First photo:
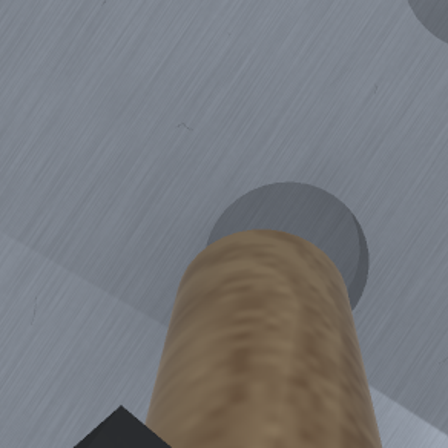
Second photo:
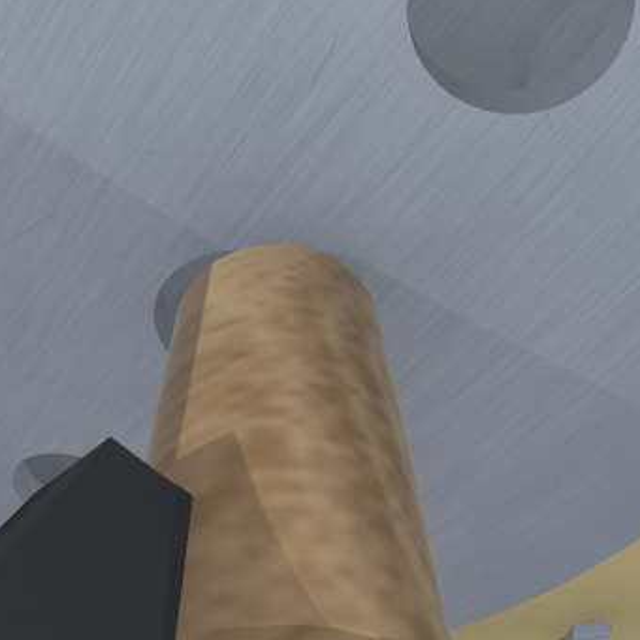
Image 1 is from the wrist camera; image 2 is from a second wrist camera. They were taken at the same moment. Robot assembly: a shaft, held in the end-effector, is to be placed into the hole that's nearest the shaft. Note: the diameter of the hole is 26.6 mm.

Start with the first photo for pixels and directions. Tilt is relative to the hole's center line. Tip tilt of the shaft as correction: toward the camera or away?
As correction, the tip should be tilted 9° away from the camera.

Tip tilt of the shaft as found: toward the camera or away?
As found, the tip is tilted 9° toward the camera.

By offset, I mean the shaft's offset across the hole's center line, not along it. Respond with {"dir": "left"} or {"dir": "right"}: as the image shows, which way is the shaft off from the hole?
{"dir": "left"}

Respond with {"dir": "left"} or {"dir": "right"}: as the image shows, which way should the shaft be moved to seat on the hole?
{"dir": "right"}

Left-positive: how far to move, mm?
-5.5 mm

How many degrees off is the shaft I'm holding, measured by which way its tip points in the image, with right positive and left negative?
7°

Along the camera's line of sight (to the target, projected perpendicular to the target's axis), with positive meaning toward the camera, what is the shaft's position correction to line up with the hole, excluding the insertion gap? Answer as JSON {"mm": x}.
{"mm": 3.3}

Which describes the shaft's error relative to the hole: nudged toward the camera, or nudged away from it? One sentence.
It's nudged away from the camera.

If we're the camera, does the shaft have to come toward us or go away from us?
toward us
